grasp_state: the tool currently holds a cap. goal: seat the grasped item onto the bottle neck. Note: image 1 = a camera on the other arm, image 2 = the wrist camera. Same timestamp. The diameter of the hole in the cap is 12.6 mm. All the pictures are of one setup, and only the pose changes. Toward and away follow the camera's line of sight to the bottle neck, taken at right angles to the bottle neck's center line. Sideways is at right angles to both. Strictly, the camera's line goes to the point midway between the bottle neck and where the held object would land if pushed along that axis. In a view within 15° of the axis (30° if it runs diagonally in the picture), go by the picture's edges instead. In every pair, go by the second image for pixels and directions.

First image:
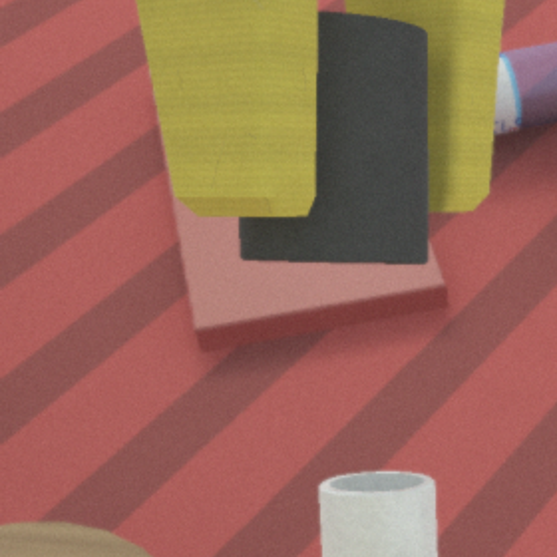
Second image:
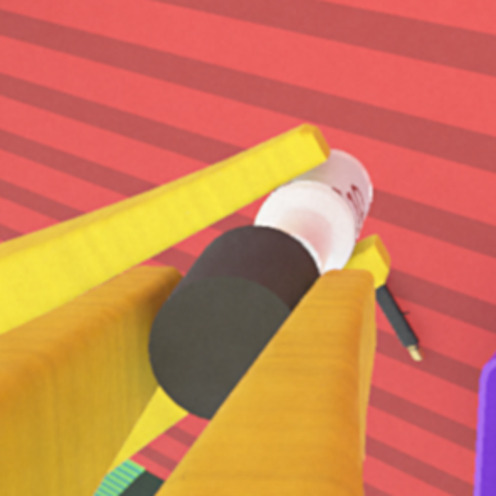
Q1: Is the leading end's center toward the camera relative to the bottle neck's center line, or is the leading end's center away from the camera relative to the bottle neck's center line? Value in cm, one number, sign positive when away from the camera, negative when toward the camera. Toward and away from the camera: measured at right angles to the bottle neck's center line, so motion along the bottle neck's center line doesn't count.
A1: -0.4
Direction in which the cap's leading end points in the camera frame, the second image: [-0.02, -0.15, 0.99]

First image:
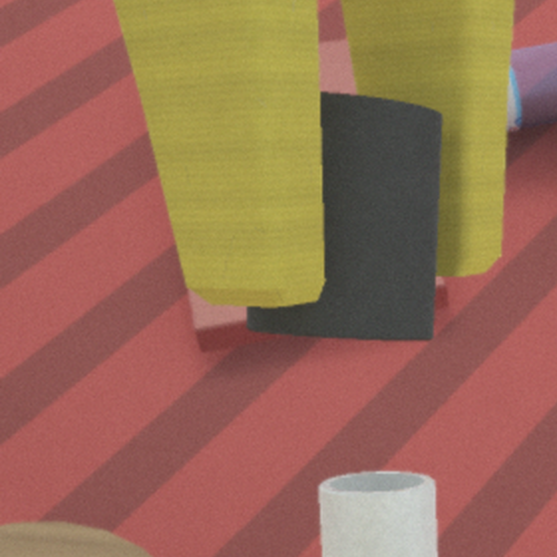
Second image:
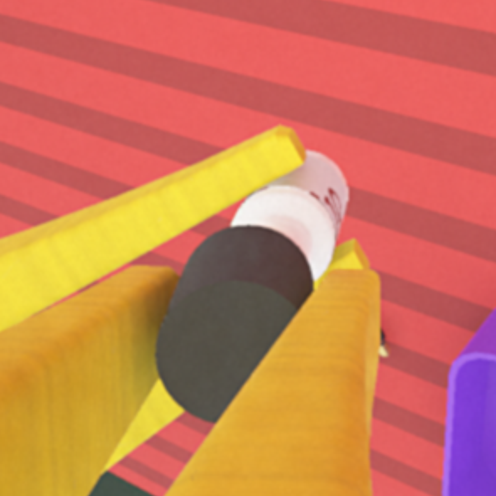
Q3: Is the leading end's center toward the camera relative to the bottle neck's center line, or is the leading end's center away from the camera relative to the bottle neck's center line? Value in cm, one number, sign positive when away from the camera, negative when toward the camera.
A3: -0.4
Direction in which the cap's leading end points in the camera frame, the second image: [-0.12, -0.18, 0.98]

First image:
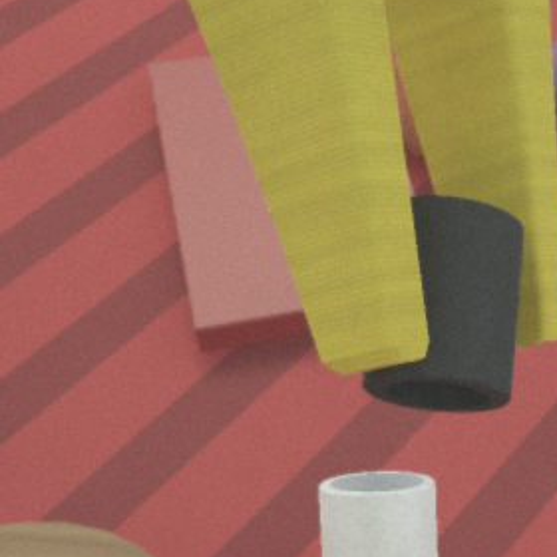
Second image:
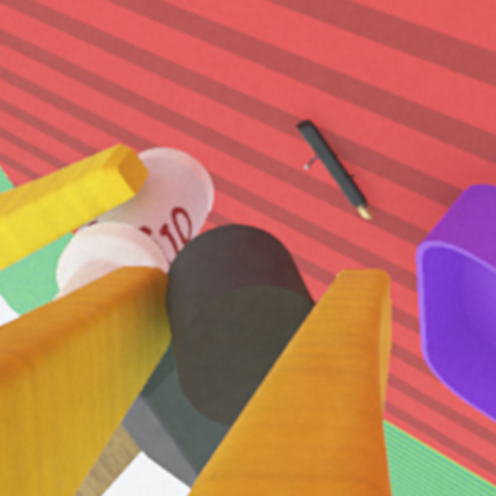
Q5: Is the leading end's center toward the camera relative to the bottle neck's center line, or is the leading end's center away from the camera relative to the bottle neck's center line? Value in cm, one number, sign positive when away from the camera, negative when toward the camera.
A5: -2.5
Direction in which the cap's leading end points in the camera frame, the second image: [-0.32, -0.21, 0.92]

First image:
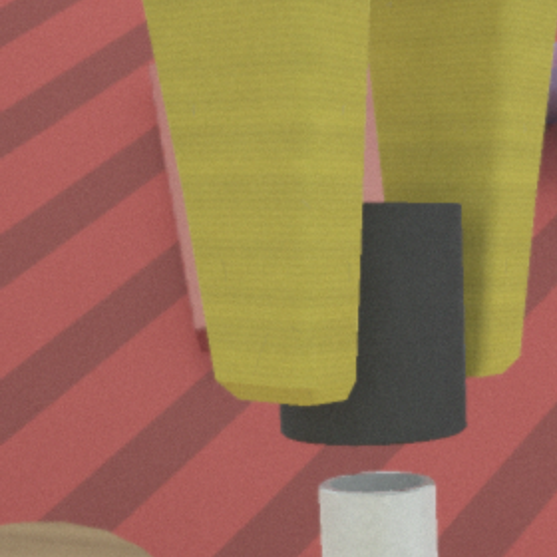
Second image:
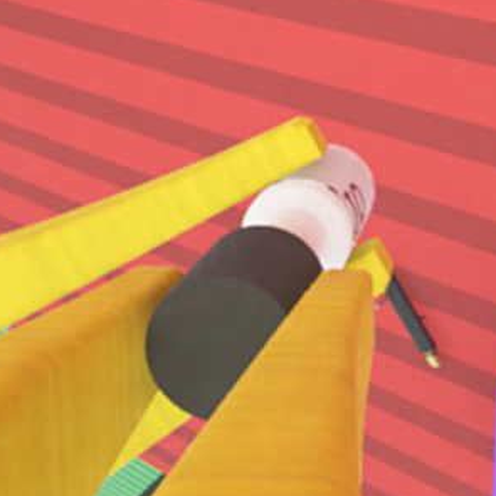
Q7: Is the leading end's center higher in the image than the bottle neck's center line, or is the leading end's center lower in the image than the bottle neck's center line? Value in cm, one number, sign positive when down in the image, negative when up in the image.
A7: 0.0
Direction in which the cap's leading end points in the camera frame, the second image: [0.04, -0.15, 0.99]

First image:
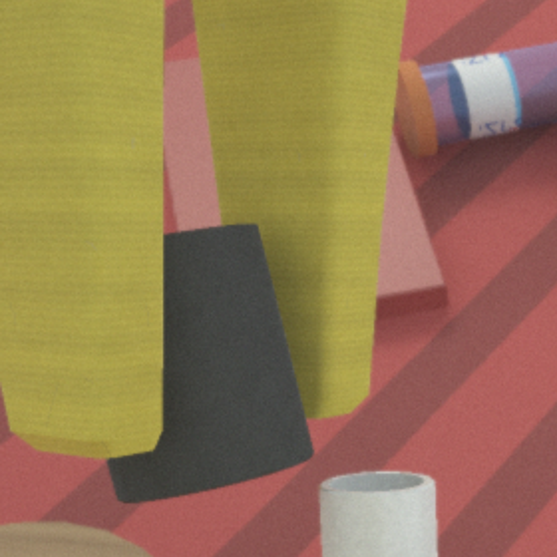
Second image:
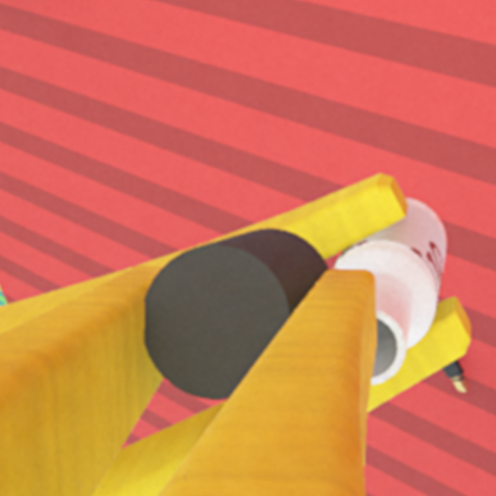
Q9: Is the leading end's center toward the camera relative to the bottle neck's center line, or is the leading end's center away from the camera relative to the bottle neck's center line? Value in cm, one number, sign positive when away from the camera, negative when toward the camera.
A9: -0.2
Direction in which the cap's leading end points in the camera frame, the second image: [0.11, 0.04, 0.99]

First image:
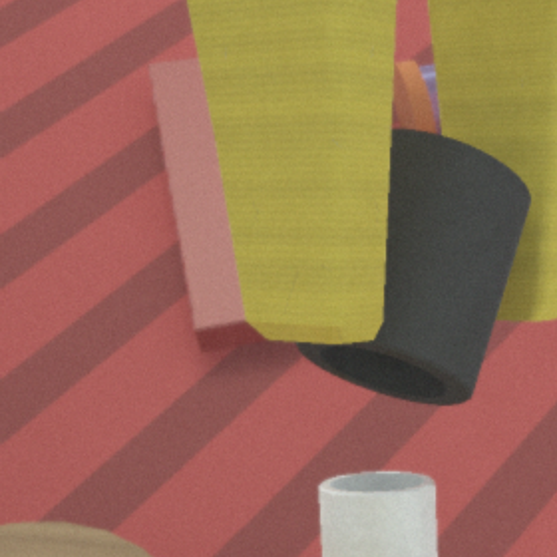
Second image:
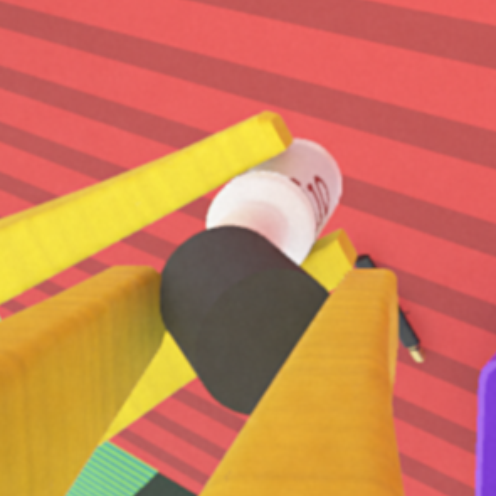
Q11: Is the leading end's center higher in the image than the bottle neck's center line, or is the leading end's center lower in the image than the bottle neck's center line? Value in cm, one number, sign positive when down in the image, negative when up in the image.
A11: 0.0
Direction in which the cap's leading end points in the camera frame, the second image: [-0.46, -0.13, 0.88]
